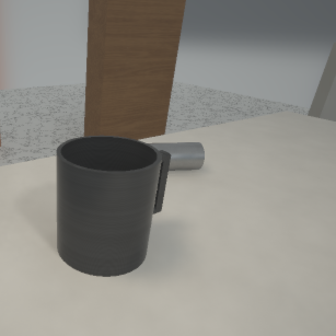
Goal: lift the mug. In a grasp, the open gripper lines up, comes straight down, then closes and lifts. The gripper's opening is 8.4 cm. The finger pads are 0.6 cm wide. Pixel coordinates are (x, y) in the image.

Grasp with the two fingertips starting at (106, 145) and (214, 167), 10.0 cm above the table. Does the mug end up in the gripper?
No
